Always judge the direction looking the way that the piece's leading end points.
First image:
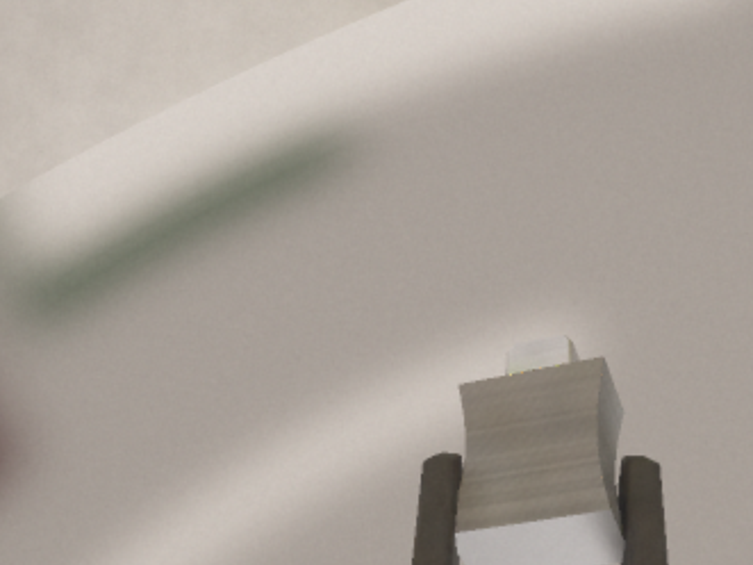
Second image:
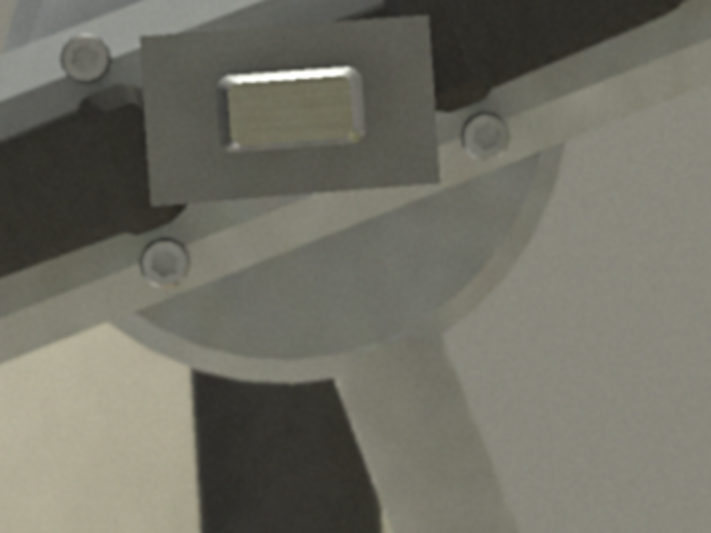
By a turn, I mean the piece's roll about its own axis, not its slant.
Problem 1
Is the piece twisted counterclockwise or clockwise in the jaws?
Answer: Counterclockwise
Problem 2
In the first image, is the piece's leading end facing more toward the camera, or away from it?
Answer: Away
